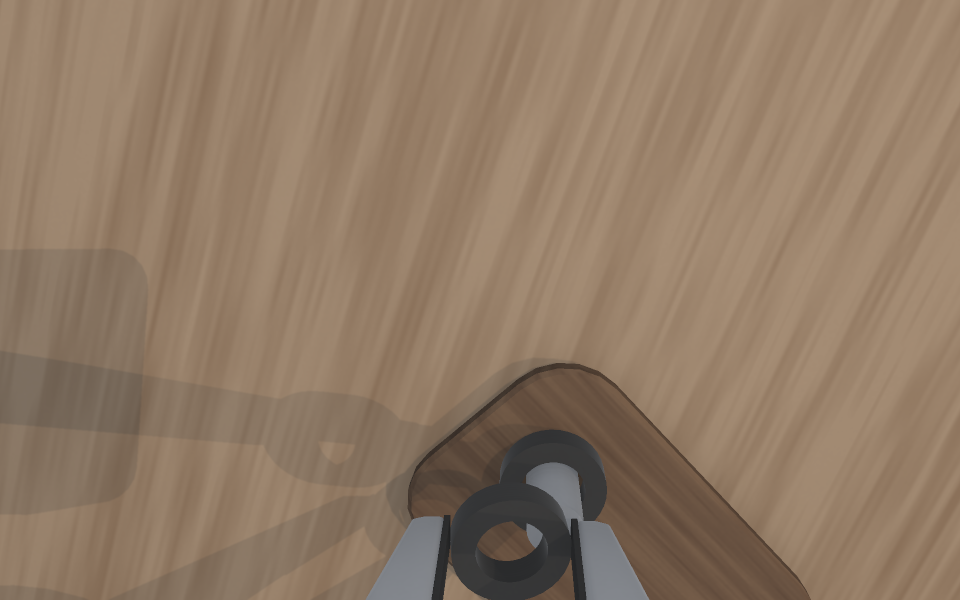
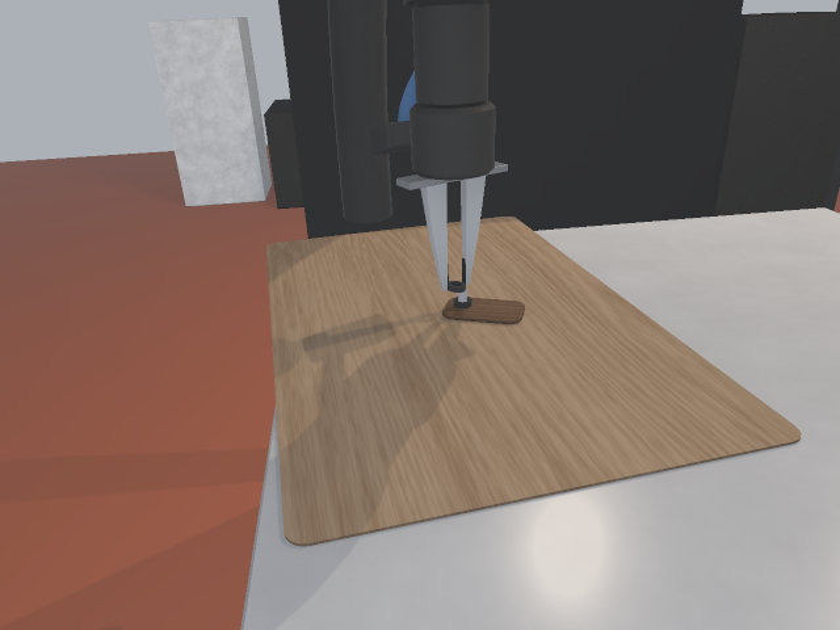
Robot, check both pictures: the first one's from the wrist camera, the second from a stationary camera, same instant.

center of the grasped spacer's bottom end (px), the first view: (508, 531)
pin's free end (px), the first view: (555, 530)
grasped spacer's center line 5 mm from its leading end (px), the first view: (511, 551)
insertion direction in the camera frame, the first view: [0.04, -0.32, 0.95]
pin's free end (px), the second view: (462, 288)
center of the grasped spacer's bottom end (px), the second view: (456, 289)
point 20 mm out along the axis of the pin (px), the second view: (462, 269)
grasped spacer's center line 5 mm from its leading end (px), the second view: (456, 284)
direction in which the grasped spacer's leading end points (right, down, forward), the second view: [-0.08, 0.91, 0.41]
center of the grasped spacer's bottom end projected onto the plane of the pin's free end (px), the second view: (456, 290)
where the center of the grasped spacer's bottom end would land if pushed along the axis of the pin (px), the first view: (508, 527)

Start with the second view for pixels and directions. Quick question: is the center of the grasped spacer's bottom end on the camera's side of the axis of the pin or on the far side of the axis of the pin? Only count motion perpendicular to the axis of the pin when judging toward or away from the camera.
camera's side

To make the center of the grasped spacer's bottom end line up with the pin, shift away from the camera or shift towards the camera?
away

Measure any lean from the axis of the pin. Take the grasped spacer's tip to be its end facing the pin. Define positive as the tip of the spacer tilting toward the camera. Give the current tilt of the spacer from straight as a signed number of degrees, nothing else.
2

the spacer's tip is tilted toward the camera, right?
yes

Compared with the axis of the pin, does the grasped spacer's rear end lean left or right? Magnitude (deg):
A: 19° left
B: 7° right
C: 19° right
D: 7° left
B

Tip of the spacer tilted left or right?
Left

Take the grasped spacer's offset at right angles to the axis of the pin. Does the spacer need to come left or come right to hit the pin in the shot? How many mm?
Right, 6 mm

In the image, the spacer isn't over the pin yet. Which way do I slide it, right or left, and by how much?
Right, 6 mm

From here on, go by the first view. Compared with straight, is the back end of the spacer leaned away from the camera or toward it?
Away from the camera

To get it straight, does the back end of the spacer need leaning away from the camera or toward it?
Toward the camera
